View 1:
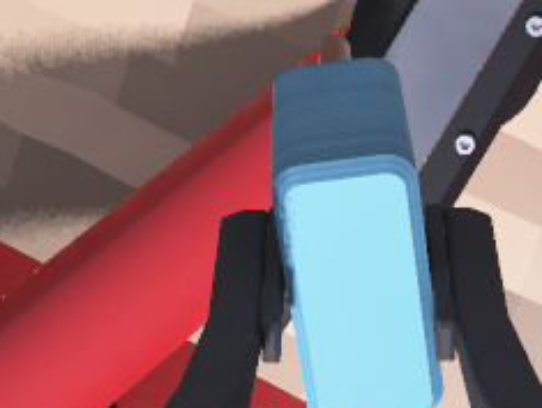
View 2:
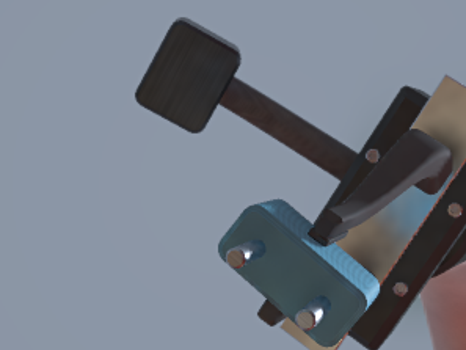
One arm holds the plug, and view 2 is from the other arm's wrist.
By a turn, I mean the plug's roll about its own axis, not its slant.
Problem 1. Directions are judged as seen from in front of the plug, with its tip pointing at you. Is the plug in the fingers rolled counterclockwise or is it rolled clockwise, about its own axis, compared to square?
clockwise

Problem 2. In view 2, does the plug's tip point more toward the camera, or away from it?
toward

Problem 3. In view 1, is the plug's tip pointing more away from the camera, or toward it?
away
